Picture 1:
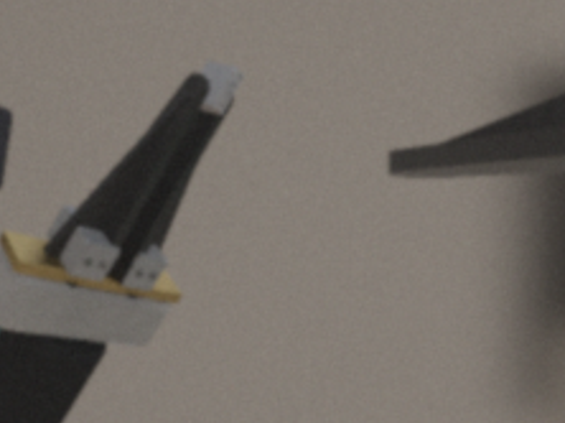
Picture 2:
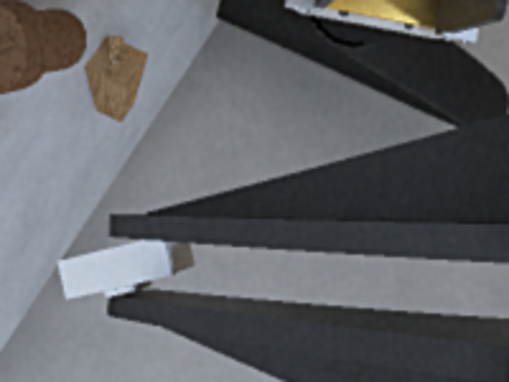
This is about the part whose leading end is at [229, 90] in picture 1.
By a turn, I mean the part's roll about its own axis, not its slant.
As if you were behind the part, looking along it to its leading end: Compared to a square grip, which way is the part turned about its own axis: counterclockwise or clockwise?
Counterclockwise

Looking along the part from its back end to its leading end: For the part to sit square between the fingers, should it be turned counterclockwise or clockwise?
Clockwise

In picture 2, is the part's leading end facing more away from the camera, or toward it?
Away

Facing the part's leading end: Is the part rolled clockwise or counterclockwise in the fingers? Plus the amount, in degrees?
15° clockwise

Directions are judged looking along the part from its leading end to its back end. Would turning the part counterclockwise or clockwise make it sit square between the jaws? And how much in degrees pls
15° counterclockwise
